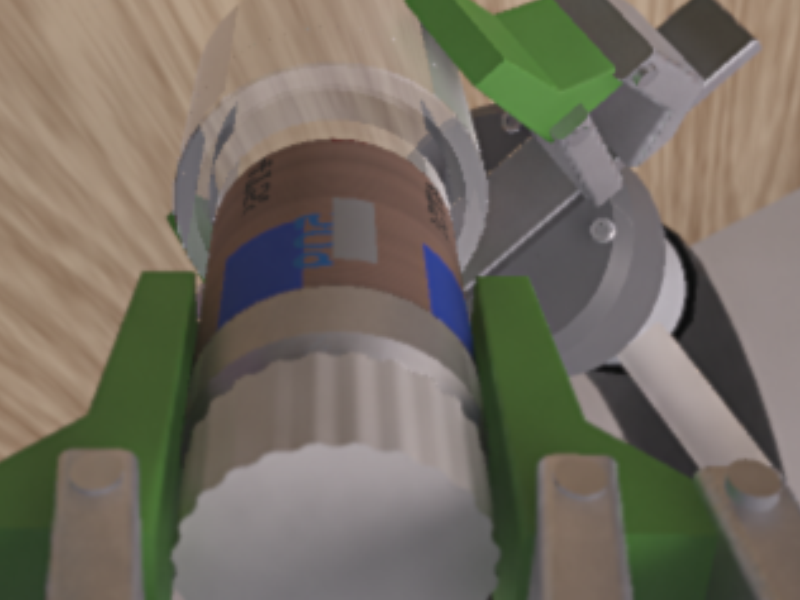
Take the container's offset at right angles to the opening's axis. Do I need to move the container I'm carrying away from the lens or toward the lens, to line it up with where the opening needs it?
I need to move it away from the lens.
